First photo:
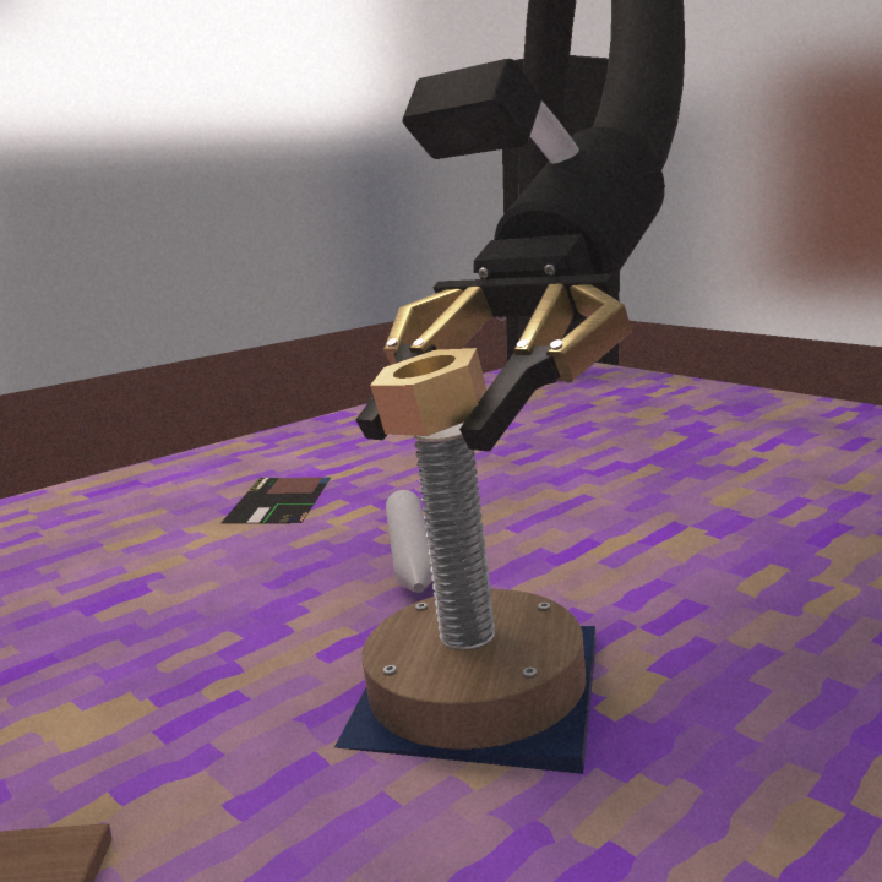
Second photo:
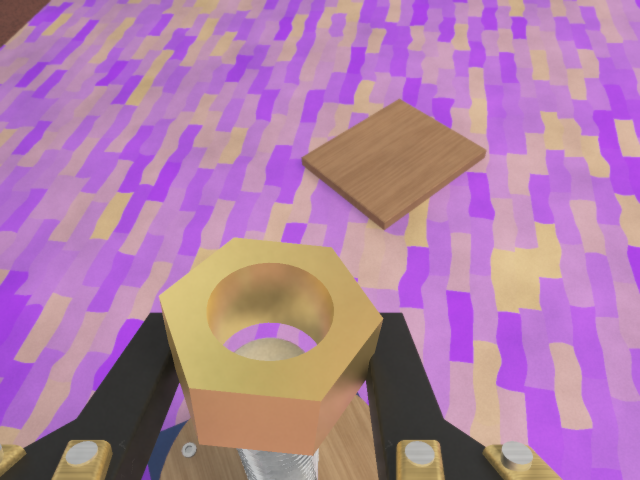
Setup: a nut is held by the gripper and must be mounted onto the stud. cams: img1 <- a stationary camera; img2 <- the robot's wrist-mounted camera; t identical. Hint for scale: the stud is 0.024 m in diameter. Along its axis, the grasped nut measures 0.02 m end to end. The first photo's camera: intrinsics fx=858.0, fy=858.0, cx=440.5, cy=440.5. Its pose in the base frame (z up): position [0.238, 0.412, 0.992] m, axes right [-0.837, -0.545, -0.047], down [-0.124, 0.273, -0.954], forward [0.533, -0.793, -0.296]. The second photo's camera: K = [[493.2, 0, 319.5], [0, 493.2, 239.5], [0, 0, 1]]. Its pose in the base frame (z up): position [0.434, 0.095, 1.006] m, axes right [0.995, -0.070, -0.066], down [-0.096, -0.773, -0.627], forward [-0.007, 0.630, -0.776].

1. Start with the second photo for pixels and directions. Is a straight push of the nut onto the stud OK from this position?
Not yet. Swing the nut's back end 6 deg left and 6 deg towards the camera, pivoting on its leading end. Shift the nut 1 mm left. Then guide it straight on.
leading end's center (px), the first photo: [437, 415]
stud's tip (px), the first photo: [442, 430]
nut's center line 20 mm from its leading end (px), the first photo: [424, 367]
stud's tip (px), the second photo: [267, 379]
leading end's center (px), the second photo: [270, 366]
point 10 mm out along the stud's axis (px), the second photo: [263, 359]
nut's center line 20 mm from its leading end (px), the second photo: [271, 308]
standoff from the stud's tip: 6 mm
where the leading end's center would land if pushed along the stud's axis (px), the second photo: [272, 378]
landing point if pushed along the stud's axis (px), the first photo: [439, 430]
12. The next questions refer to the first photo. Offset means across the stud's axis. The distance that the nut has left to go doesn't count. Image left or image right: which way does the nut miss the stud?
Image left
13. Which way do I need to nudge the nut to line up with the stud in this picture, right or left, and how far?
Right, 1 mm
